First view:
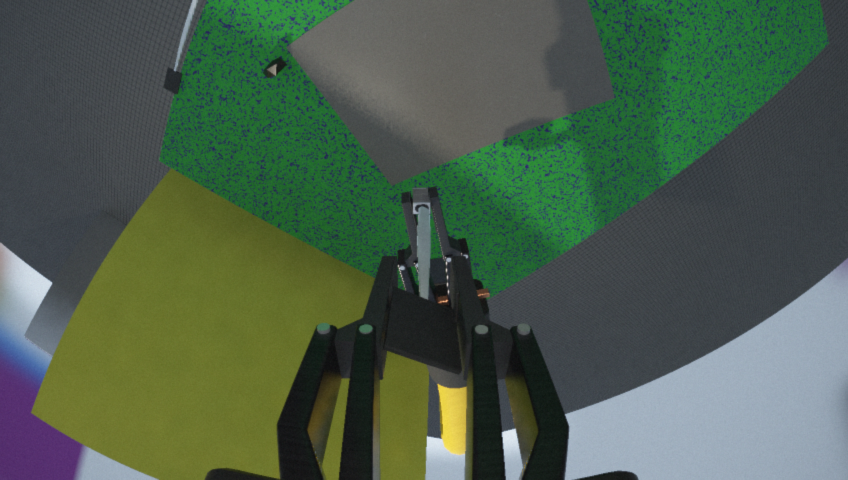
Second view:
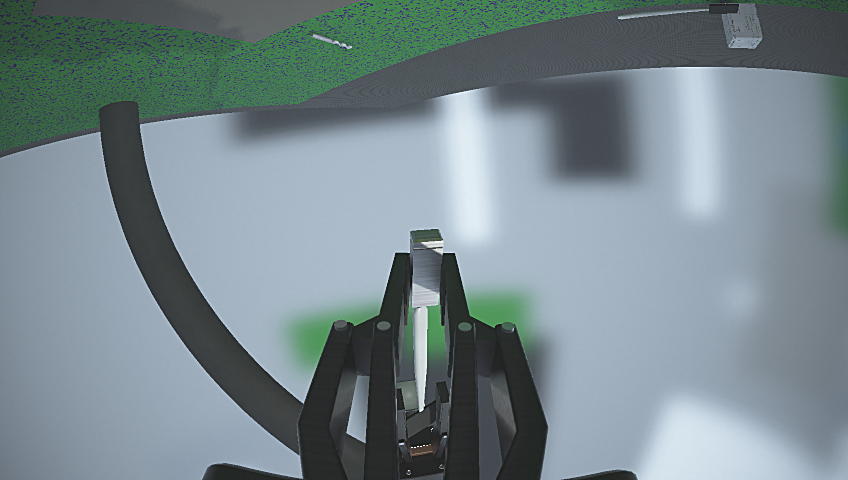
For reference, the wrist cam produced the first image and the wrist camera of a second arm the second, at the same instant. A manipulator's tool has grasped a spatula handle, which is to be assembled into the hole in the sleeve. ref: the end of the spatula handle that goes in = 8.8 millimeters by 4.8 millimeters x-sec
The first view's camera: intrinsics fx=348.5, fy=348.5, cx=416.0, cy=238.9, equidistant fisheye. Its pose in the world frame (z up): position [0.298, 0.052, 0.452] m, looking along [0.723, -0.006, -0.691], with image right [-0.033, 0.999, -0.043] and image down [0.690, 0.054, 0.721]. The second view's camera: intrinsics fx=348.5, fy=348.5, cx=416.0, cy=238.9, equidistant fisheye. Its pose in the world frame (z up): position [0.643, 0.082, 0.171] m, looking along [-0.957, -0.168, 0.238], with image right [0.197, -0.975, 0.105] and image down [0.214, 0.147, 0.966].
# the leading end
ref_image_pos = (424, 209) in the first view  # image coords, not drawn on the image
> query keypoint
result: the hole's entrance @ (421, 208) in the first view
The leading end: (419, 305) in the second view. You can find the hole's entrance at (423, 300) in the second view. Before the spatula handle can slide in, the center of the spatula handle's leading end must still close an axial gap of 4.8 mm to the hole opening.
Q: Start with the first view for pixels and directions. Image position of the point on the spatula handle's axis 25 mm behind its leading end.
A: (424, 220)
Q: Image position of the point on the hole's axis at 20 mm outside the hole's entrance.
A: (423, 218)
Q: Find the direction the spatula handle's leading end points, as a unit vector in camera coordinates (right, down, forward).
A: [0.02, -0.40, 0.91]
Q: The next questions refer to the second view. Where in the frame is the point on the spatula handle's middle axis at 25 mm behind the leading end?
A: (420, 334)
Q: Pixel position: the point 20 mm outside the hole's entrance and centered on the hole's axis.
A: (421, 326)
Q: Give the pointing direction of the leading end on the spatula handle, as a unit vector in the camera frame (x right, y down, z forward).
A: [-0.02, -0.81, -0.58]
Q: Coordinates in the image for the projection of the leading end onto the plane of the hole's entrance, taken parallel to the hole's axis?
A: (420, 299)
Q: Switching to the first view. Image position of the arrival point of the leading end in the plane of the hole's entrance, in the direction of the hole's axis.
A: (423, 206)
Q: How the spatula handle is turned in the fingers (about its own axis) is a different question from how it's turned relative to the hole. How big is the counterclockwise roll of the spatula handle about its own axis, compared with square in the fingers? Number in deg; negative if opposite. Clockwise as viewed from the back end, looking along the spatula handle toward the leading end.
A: -25
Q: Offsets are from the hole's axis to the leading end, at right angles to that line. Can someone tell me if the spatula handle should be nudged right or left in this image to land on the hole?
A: It should be nudged left.
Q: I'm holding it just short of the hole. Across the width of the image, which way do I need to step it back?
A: To the left.
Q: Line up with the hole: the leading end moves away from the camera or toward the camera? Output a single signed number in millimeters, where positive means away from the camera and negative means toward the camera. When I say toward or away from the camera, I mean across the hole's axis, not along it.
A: 1
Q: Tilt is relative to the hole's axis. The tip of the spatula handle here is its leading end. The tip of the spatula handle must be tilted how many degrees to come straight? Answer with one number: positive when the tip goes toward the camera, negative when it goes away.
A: +2°
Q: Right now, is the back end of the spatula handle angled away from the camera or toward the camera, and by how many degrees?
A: Toward the camera, 2 degrees
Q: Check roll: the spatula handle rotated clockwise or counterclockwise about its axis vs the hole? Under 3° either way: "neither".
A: Clockwise
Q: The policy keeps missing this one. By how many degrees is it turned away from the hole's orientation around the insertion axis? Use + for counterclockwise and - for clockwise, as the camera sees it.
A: -25°
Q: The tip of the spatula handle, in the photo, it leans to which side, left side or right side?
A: right
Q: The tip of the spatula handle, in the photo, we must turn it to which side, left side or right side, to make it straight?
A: left
